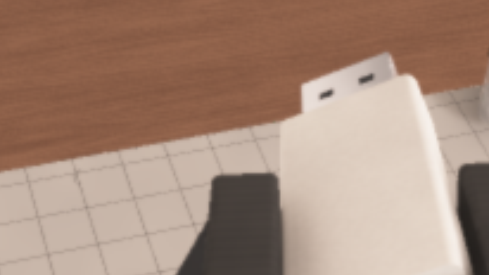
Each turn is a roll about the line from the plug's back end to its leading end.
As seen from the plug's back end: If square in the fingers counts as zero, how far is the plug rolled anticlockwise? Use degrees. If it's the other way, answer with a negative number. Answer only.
20
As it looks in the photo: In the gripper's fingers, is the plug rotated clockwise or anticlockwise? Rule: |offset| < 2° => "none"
anticlockwise
